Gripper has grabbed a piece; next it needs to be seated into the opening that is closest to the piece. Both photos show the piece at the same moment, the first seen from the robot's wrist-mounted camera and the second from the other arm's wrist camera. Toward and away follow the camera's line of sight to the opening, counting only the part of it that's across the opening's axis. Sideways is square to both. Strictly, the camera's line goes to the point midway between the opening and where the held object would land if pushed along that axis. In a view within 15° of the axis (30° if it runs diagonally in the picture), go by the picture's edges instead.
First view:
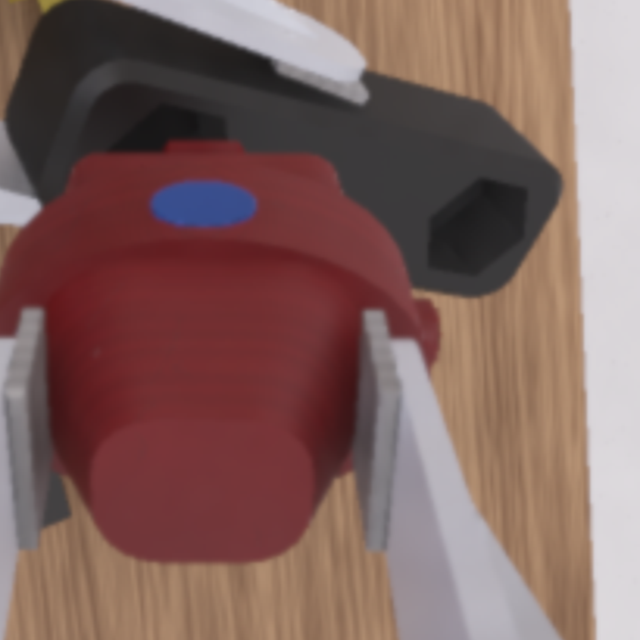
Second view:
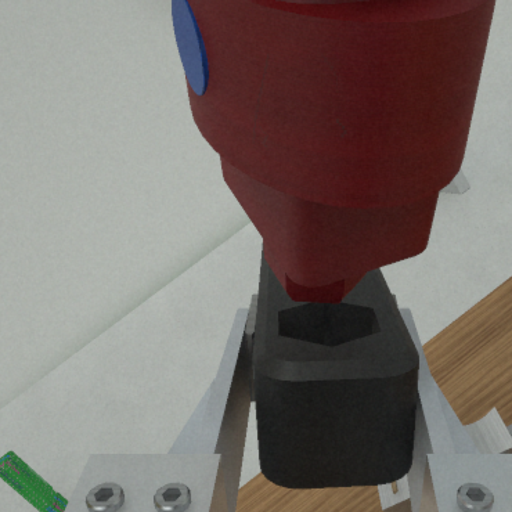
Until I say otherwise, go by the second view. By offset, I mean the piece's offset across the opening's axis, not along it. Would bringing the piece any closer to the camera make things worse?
No
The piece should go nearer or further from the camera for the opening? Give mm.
Nearer, 1.6 mm.
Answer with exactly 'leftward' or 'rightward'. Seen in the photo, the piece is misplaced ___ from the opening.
leftward
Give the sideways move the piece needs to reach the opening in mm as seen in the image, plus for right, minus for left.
+1.4 mm
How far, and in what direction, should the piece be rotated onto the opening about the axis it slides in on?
22 degrees clockwise
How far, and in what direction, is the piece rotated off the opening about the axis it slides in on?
22 degrees counterclockwise
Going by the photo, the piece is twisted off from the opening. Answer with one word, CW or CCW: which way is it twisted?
CCW
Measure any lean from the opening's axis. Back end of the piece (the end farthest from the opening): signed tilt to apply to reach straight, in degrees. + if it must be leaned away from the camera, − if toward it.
21°
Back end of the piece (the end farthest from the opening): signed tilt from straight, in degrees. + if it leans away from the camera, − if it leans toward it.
-21°
